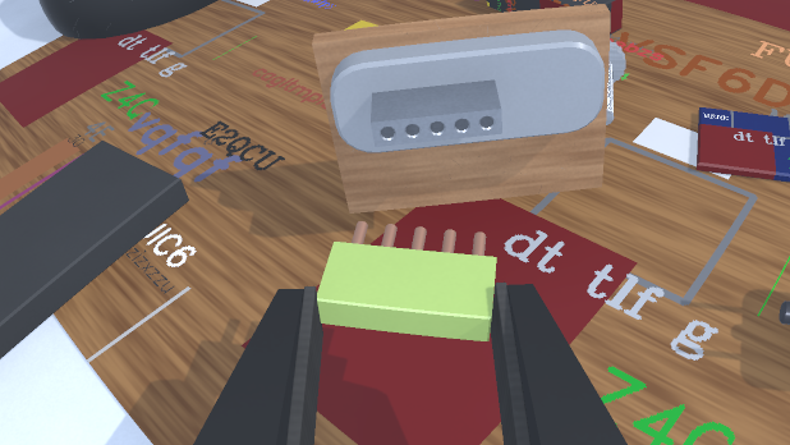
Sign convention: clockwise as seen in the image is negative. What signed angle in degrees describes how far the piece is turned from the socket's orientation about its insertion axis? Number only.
-6.0
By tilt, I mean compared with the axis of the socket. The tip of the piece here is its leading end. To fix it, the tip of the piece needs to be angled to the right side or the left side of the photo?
It needs to be angled to the left side.
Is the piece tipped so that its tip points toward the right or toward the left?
Its tip points toward the right.
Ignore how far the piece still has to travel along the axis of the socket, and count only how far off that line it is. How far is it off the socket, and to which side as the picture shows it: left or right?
4.2 mm to the left
